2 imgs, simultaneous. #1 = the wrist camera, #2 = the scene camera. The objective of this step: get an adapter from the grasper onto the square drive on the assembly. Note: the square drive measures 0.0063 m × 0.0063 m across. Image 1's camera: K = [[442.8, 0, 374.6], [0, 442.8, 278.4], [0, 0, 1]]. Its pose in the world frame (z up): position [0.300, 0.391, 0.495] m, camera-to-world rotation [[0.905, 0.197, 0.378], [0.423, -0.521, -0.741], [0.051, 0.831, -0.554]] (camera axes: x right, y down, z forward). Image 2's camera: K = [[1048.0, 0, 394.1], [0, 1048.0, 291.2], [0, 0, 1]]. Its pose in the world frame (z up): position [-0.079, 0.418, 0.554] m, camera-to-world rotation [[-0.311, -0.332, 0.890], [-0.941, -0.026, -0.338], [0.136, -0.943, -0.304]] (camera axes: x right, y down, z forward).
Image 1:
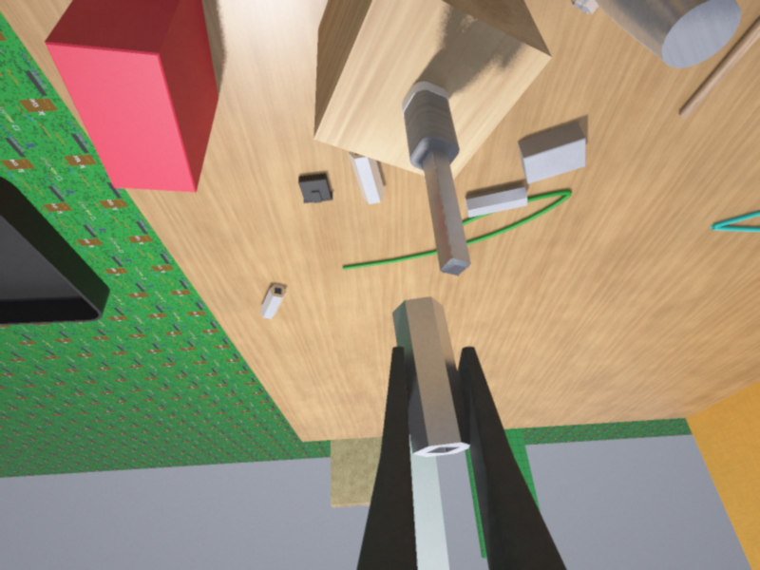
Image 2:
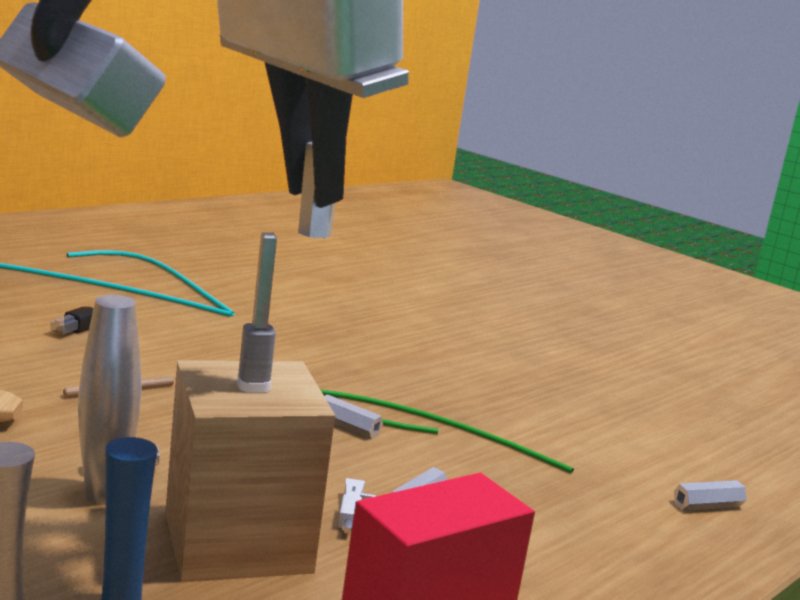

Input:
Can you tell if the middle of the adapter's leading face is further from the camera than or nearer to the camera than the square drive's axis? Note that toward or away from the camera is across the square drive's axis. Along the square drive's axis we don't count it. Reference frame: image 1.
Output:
Further

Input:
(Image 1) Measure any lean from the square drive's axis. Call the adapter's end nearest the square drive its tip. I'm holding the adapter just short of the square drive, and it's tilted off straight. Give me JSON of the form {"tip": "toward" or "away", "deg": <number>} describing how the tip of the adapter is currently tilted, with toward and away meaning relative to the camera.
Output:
{"tip": "toward", "deg": 2}

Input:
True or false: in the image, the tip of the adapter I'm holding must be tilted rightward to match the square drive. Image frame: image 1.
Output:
True

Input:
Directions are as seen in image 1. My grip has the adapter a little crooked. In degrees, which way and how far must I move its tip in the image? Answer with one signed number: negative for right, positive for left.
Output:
-3°

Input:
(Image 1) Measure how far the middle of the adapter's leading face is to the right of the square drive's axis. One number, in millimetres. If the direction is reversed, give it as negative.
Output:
-12.4

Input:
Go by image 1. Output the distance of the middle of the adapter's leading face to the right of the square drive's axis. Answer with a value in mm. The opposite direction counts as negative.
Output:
-12.4
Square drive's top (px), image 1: (455,270)
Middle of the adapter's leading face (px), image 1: (417,308)
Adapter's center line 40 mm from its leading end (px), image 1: (442,445)
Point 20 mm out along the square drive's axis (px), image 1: (468,337)
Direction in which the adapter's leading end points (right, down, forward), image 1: [-0.11, -0.84, 0.53]
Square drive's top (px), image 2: (269,233)
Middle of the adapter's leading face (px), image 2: (314,234)
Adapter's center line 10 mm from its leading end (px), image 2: (316,213)
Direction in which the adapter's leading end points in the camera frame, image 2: [-0.12, 0.96, 0.25]
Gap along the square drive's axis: 0.6 mm
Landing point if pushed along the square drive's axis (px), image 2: (314,235)
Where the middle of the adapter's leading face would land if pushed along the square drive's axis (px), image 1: (417,306)

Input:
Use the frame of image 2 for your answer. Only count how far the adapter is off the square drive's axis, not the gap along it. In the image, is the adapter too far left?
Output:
No

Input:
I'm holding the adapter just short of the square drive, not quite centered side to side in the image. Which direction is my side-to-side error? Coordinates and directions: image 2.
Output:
Rightward.
